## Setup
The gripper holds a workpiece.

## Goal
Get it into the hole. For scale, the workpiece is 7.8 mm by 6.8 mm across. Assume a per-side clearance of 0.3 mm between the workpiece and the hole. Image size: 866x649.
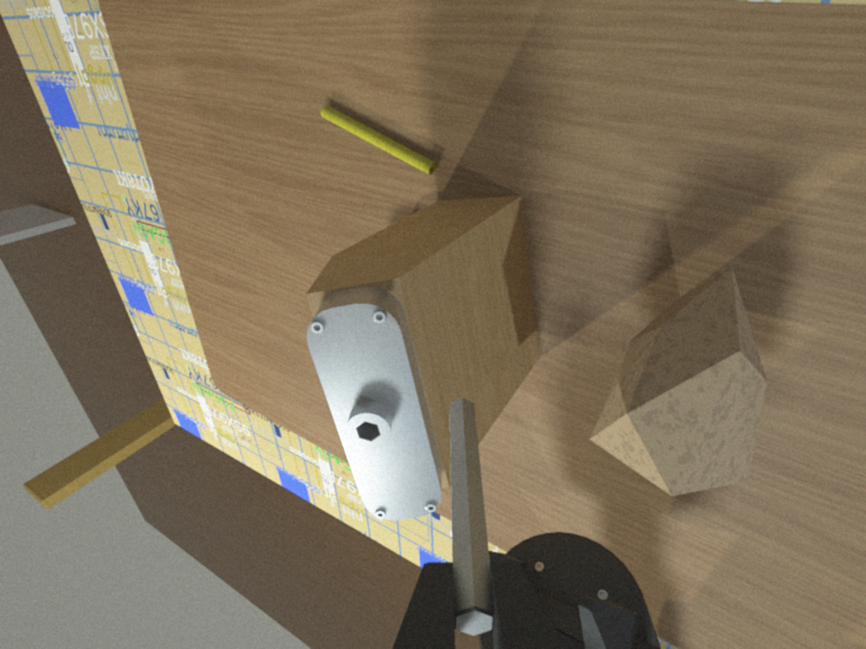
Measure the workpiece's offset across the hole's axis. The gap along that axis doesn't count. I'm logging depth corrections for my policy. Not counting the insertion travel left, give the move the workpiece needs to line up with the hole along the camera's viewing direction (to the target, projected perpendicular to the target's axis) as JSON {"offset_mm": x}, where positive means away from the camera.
{"offset_mm": 30.6}
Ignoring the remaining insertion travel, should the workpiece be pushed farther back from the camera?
Yes.
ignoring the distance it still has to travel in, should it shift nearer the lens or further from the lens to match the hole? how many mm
further from the lens, 30.6 mm
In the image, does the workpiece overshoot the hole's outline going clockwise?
Yes.
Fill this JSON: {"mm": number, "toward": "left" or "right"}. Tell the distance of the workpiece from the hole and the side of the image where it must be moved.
{"mm": 28.0, "toward": "left"}
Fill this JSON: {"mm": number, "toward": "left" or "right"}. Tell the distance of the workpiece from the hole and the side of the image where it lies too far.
{"mm": 28.0, "toward": "right"}
